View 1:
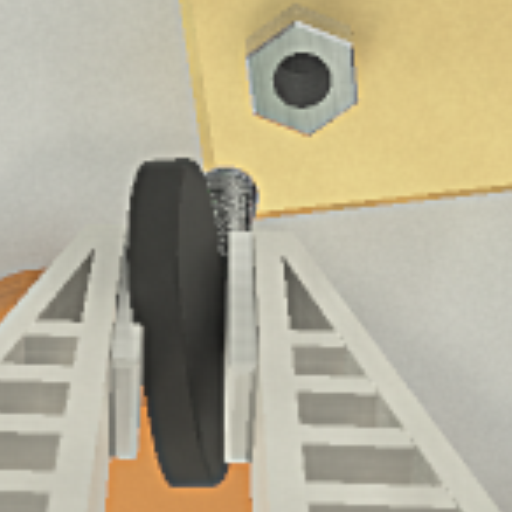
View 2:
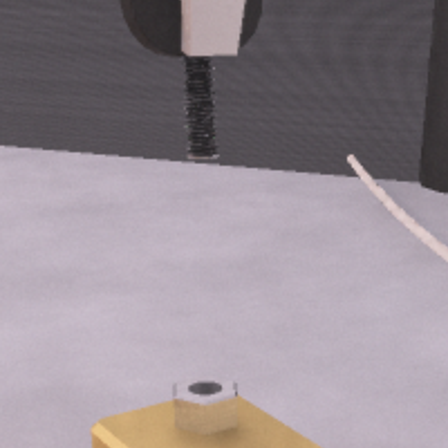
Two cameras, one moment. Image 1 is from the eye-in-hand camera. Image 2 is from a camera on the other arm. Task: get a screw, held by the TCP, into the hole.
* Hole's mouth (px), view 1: (302,80)
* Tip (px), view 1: (227,195)
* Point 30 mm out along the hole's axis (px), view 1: (306,186)
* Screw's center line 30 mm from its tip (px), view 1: (176,354)
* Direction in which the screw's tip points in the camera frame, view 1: [0.15, -0.44, 0.88]
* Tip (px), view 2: (202,157)
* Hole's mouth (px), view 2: (205,388)
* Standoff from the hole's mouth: 40.8 mm
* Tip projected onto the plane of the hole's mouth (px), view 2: (207,371)
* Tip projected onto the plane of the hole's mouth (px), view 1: (237,49)

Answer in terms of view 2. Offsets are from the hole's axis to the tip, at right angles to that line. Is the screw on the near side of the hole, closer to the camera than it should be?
No

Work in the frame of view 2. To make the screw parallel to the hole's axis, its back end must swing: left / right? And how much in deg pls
Right, 2 deg

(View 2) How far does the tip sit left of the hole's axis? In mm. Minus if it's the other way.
-0.5

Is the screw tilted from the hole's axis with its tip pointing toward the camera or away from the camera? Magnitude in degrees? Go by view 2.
Toward, 5 deg

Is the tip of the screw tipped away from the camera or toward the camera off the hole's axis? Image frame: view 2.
Toward
